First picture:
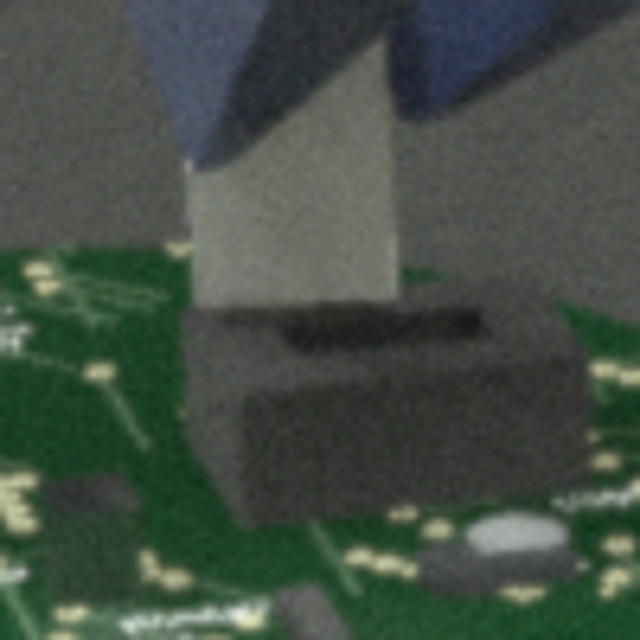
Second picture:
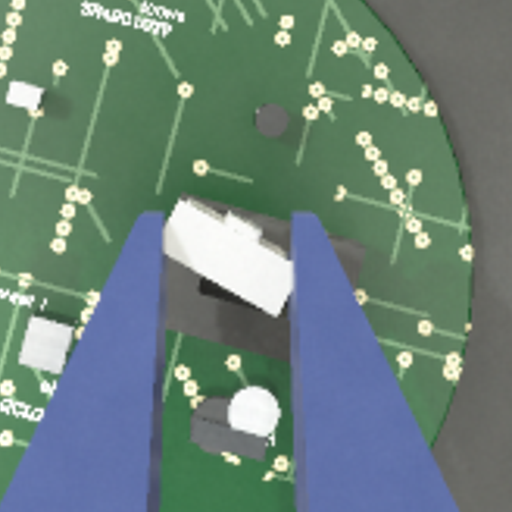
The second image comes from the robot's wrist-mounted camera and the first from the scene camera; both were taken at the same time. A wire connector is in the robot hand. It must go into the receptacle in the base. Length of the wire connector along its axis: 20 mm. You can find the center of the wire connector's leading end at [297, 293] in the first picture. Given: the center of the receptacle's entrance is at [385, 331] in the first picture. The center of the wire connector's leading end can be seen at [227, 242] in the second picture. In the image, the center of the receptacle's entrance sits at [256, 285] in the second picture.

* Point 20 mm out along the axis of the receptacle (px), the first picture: [378, 32]
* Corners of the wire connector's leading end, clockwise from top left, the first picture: [196, 283], [397, 276], [398, 303], [195, 310]
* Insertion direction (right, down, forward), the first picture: [-0.02, 0.85, 0.52]
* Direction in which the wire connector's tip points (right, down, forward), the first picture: [0.00, 0.87, 0.50]
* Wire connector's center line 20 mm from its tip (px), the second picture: [228, 257]
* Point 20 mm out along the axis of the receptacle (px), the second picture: [262, 313]
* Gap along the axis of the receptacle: 1.5 mm
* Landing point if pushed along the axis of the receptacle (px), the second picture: [227, 241]
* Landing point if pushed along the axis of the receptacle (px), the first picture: [297, 315]
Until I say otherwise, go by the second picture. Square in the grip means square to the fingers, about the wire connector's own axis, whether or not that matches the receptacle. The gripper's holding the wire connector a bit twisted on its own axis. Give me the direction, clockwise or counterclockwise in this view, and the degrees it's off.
Clockwise, 29°
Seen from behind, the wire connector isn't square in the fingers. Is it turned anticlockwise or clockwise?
clockwise
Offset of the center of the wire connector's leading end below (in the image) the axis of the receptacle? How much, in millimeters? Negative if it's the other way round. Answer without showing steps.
-5.2
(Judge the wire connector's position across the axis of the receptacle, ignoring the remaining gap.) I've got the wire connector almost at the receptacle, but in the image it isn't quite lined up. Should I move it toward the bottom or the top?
bottom
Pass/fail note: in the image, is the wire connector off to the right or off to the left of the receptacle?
Off to the left
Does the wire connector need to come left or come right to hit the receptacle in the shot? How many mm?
Right, 3.5 mm
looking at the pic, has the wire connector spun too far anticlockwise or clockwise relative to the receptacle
clockwise
